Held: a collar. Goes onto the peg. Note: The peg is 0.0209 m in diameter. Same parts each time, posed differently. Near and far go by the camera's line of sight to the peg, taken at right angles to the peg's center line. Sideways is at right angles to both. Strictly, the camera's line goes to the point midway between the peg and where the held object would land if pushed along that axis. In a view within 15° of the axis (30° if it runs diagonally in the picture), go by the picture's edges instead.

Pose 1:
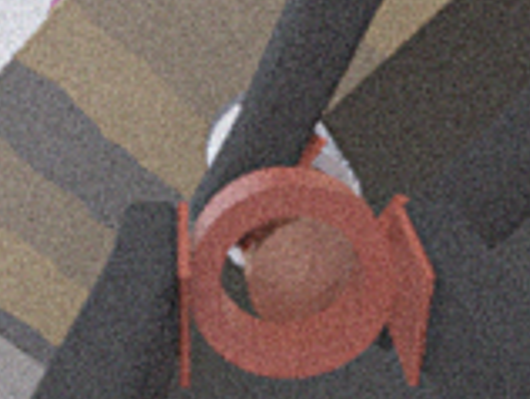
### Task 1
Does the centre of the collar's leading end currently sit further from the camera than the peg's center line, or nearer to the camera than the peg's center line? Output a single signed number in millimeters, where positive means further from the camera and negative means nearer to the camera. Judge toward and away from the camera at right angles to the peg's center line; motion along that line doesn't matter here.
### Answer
-4.9
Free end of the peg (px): (314, 280)
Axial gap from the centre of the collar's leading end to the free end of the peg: 0.2 mm

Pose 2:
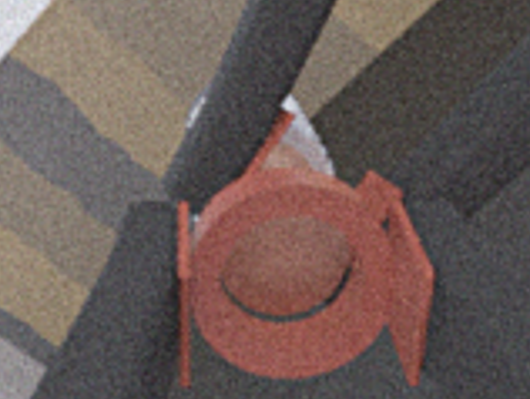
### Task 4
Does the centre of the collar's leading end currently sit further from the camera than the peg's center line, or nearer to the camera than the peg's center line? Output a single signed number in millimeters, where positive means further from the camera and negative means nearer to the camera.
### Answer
0.0
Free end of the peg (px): (282, 254)
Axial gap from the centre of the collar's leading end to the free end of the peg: 2.7 mm

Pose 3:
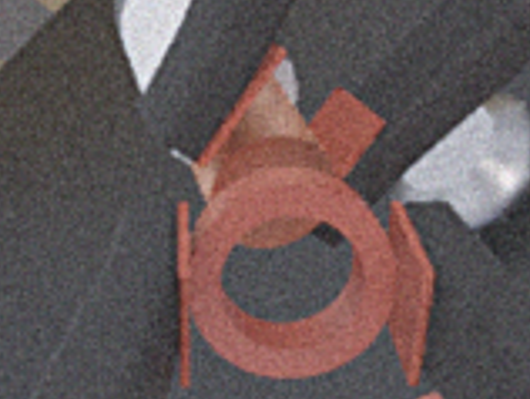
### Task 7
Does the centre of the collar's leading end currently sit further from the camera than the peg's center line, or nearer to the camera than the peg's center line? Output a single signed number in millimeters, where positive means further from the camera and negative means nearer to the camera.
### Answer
6.0
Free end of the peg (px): (273, 193)
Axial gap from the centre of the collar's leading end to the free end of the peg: 9.4 mm

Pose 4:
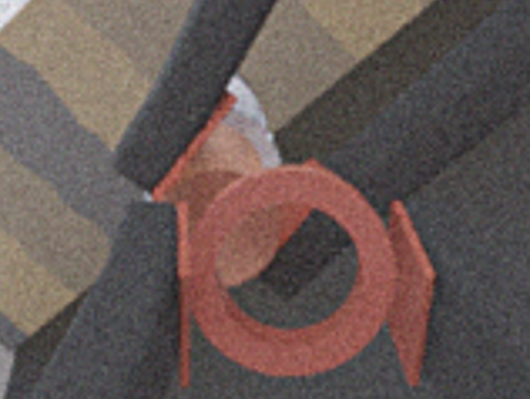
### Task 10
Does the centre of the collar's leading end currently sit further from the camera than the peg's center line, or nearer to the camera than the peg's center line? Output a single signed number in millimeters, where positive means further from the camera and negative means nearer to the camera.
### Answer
3.7
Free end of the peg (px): (218, 229)
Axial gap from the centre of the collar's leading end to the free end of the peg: 12.8 mm

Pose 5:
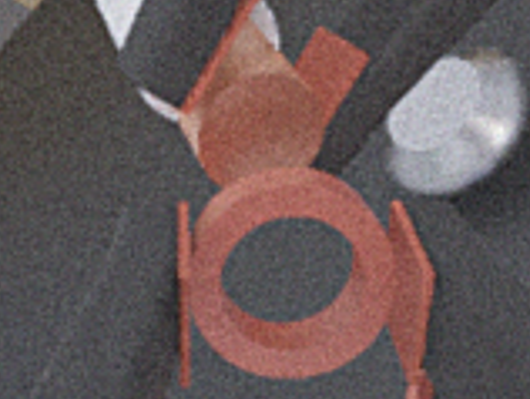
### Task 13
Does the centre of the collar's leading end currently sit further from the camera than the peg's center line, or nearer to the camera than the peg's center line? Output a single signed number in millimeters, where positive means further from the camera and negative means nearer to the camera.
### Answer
14.4
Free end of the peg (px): (261, 135)
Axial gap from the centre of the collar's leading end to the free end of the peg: 12.1 mm

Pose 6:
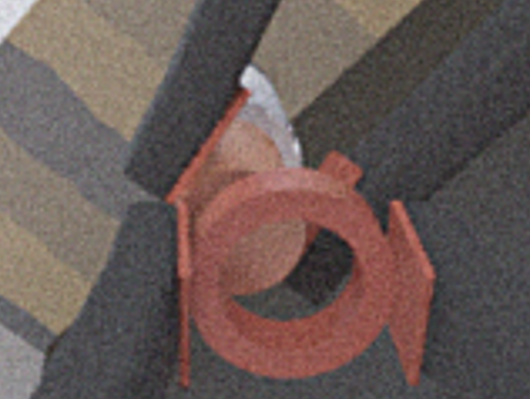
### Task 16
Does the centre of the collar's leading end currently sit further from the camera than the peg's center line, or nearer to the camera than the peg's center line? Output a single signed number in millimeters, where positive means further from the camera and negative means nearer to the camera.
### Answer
5.5
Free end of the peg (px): (238, 233)
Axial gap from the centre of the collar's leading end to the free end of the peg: 1.6 mm

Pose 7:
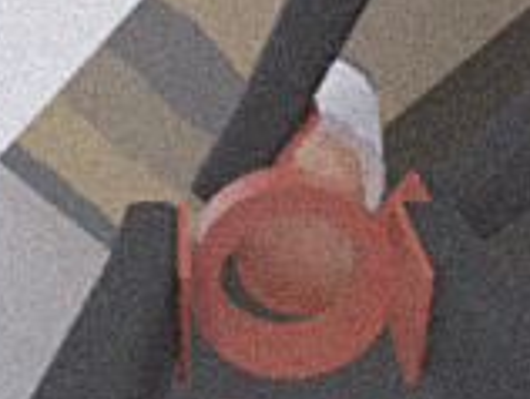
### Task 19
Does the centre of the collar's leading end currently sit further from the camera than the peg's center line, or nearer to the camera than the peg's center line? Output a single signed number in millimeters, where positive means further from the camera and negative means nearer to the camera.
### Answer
-0.2
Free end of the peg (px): (300, 256)
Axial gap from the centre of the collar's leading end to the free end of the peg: 2.9 mm

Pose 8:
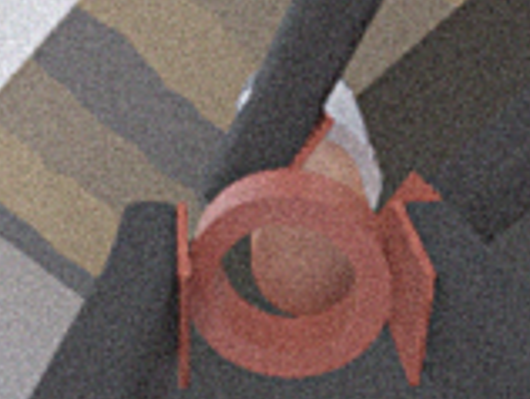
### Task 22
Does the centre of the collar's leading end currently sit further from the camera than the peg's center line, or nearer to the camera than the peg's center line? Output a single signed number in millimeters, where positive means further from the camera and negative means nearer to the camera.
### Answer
-1.9
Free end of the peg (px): (317, 260)
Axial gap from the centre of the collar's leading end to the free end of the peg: 2.5 mm
